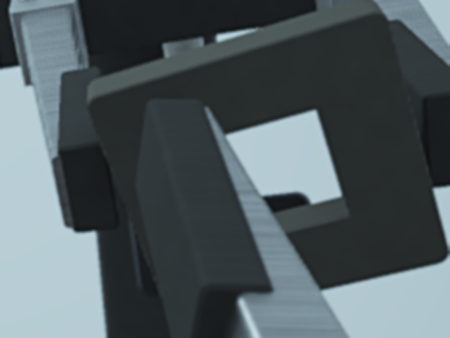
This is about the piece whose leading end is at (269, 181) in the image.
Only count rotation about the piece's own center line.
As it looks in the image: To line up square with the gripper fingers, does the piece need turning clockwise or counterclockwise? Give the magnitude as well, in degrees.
10 degrees clockwise
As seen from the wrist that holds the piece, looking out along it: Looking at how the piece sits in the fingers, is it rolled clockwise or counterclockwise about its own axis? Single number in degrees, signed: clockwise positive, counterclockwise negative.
10
